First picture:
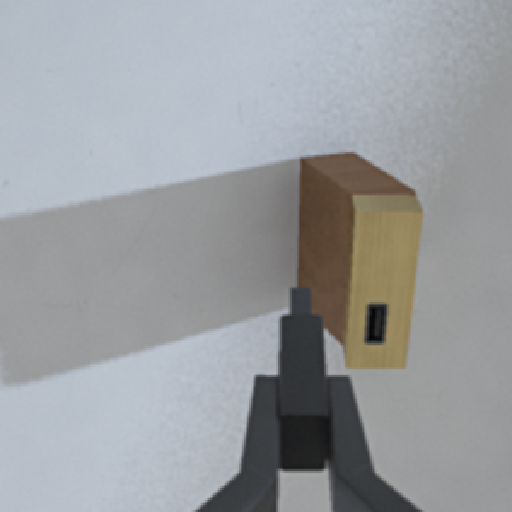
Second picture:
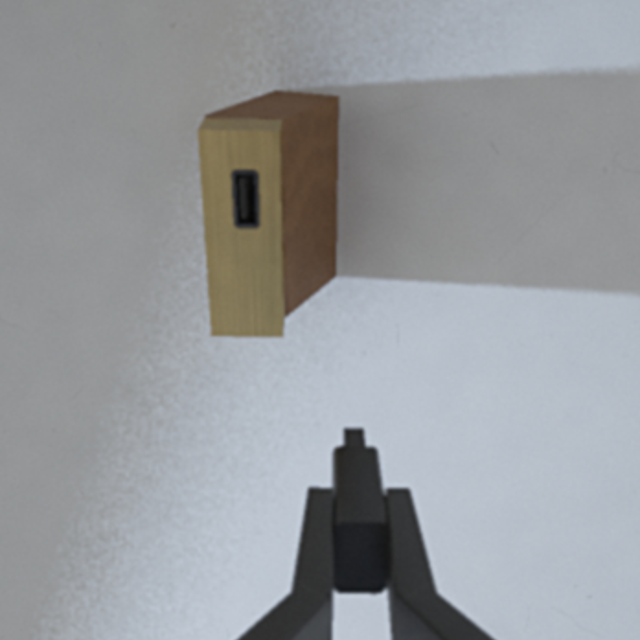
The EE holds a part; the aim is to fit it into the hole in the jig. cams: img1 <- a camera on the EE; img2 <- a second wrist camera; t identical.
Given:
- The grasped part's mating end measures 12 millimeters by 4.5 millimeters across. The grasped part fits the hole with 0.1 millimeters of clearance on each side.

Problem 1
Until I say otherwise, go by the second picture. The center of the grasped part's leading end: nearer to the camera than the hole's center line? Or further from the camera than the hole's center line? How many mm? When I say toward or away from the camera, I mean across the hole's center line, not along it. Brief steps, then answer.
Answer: The second picture: leading end at (353, 453), hole at (246, 199)
The first picture: leading end at (299, 310), hole at (375, 324)
Let g be the gap along the axis, d the offset away from the second picture's camera, and s the offset to the right in the second picture
s ≈ 29.1 mm
In the second picture it looks 41.8 mm out along the axis: 0.27 g + 0.94 d - 0.22 s = 41.8
In the first picture it looks -6.7 mm out along the axis: 0.48 g - 0.83 d - 0.3 s = -6.7
Solving: g = 62.1 mm, d = 33.5 mm
So: further, 33.5 mm
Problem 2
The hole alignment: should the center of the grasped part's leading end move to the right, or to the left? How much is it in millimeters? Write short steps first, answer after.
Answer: Leading end at (353, 453), hole at (246, 199)
Gap along the axis ≈ 62.5 mm
Pushed straight in, it lands at (348, 338)
Its miss has a component of 113.1 px to the right
Scale that way ≈ 3.89 px/mm
Offset = 113.1 / 3.89 = 29.1 mm
So: left, 29.1 mm
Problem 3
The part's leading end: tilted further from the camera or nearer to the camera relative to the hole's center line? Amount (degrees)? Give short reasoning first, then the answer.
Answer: If it were straight, the part would be seen about 30° from end-on
It's seen about 24° from end-on
Its back end leans 30 - 24 = 6° nearer to the camera, so its leading end points further from the camera
So: further, 6°
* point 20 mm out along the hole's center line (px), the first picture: (382, 356)
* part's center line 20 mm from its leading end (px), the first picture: (301, 363)
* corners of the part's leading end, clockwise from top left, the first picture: (290, 286), (310, 287), (308, 332), (289, 332)
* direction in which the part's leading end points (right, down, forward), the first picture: [-0.01, -0.64, 0.77]
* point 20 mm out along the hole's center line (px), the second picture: (239, 222)
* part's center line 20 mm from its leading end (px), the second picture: (356, 494)
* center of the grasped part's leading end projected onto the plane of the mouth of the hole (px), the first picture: (294, 210)
